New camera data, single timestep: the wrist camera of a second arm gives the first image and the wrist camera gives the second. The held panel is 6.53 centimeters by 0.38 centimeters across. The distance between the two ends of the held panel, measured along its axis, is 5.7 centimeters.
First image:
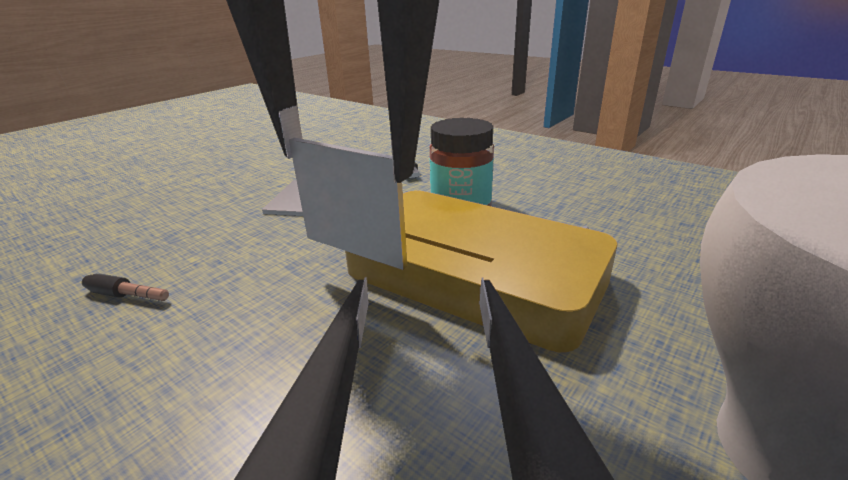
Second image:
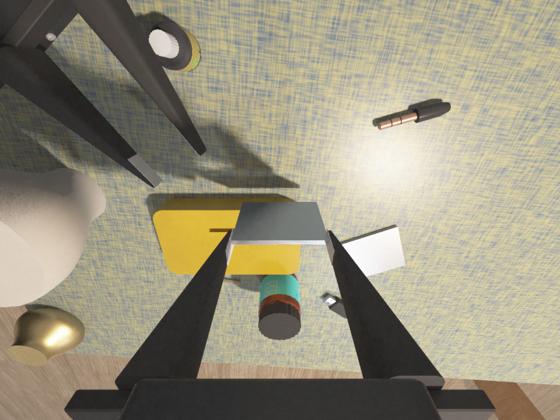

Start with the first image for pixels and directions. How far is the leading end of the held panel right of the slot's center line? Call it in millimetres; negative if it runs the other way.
-44

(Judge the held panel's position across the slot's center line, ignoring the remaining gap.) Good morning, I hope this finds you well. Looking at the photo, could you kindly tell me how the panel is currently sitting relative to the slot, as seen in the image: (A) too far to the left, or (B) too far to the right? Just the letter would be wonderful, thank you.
A
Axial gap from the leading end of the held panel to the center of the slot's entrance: 0 mm
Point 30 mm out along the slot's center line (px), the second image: (238, 250)
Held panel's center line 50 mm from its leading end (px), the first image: (342, 162)
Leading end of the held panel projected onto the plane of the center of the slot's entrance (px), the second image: (279, 203)
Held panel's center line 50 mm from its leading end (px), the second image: (279, 236)
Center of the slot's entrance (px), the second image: (243, 230)
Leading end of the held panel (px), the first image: (354, 251)

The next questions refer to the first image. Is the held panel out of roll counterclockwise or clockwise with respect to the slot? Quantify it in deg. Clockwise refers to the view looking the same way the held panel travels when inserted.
0°
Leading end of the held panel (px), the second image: (279, 203)
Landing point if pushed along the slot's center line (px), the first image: (354, 252)
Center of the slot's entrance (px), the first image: (437, 244)
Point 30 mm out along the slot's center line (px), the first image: (436, 193)

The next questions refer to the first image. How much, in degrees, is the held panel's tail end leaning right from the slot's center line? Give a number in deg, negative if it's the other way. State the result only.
0
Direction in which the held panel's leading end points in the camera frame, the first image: [0.04, 0.87, 0.50]
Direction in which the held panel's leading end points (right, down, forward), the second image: [-0.01, -0.48, 0.88]
